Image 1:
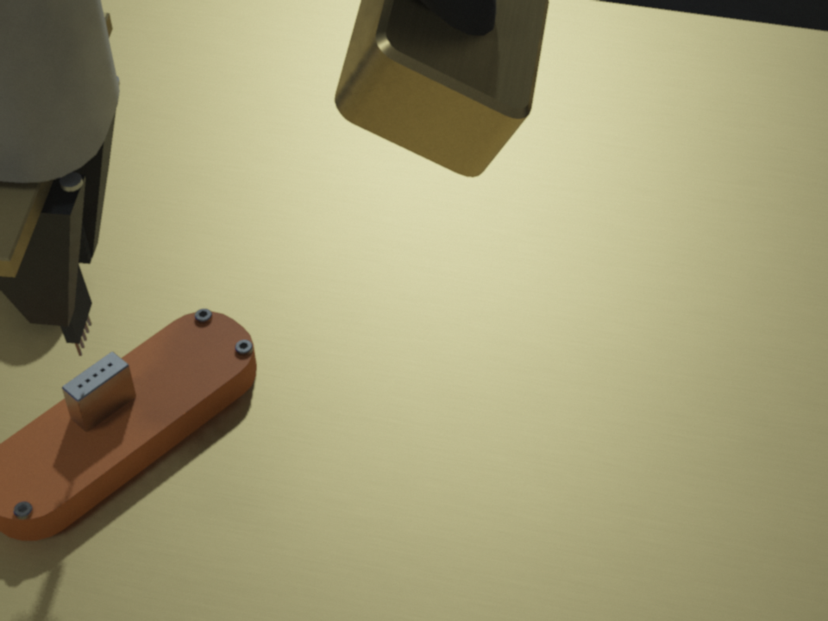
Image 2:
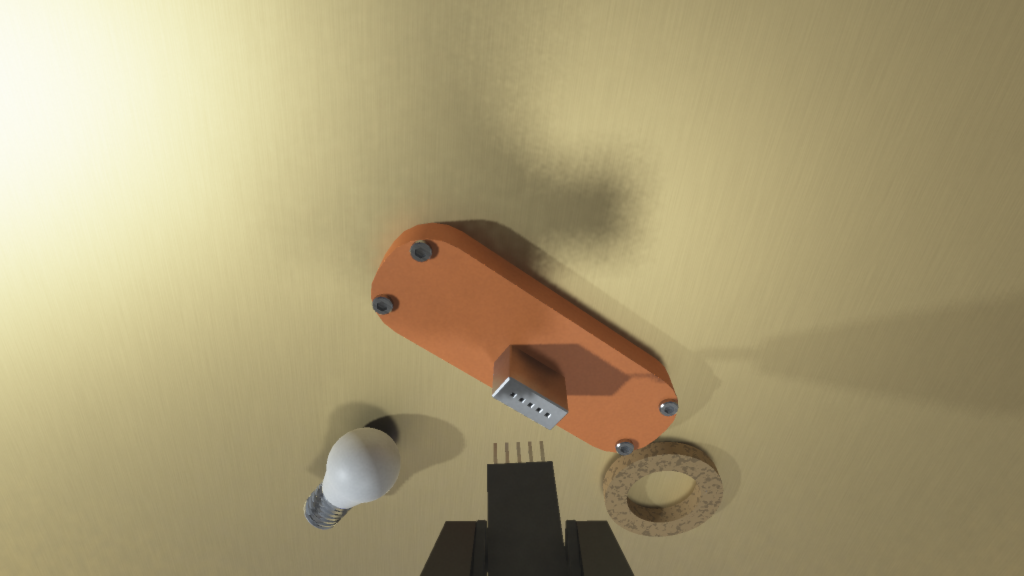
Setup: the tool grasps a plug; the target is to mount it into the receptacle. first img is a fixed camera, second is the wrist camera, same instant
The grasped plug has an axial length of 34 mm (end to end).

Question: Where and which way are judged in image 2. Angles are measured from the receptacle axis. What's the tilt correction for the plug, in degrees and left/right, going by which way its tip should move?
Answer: 3° right

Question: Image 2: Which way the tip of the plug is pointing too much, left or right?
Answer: It points too much to the left.
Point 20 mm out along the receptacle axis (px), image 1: (82, 326)
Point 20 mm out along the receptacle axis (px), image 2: (532, 469)
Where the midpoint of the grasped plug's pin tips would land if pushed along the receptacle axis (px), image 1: (92, 366)
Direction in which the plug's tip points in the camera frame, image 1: [0.07, 0.63, 0.77]
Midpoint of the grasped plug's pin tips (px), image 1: (85, 339)
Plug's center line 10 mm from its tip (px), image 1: (77, 316)
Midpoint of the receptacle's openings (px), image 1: (95, 375)
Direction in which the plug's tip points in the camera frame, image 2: [-0.04, -0.51, 0.86]
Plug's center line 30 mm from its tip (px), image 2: (527, 569)

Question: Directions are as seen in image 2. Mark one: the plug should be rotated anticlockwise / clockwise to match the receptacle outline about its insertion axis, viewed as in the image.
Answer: clockwise

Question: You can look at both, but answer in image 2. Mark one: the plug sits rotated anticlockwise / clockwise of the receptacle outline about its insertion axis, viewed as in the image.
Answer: anticlockwise
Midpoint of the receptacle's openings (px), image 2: (530, 405)

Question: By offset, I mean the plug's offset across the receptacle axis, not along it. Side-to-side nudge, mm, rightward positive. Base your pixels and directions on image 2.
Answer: 2.9 mm

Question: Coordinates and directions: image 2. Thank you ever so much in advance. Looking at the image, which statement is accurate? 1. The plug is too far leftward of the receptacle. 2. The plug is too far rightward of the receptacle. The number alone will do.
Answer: 1

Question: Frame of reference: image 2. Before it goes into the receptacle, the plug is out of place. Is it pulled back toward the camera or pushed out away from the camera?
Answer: Pushed out
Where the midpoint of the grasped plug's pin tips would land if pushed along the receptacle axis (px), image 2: (518, 410)

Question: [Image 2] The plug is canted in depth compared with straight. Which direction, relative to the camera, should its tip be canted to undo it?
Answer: Away from the camera
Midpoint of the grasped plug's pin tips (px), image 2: (518, 443)

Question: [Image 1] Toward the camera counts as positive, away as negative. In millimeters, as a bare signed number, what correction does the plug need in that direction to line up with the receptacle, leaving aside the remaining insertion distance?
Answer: 3.3

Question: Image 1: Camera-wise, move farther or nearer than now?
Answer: Nearer
